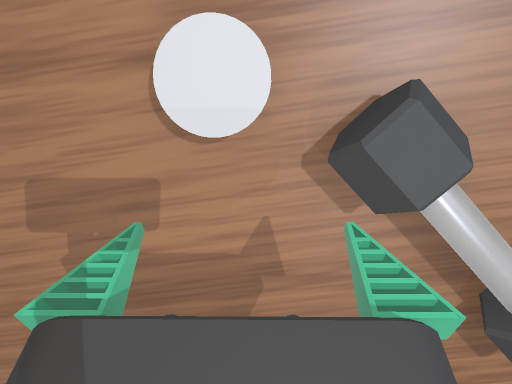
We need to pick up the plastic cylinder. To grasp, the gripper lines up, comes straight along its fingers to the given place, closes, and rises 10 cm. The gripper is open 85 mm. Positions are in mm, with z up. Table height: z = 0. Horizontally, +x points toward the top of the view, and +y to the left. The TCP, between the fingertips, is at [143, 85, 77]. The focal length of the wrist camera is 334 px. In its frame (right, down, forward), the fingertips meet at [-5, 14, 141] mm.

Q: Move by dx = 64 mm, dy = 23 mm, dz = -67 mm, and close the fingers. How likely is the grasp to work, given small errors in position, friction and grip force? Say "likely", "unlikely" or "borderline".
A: likely

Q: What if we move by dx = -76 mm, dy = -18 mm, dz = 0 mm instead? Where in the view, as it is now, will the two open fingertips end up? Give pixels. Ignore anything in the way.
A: [193, 377] and [373, 379]

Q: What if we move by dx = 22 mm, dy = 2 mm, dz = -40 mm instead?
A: [163, 161] and [327, 160]

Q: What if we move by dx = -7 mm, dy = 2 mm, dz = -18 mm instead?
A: [152, 227] and [330, 227]

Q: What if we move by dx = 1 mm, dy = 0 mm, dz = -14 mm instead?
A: [153, 215] and [337, 214]

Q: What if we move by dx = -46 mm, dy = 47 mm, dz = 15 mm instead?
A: [28, 342] and [230, 344]

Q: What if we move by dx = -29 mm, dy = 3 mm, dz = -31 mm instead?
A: [163, 257] and [322, 257]

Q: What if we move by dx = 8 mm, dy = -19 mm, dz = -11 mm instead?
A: [192, 202] and [384, 201]

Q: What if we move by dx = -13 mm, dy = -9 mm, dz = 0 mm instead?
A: [165, 255] and [363, 255]
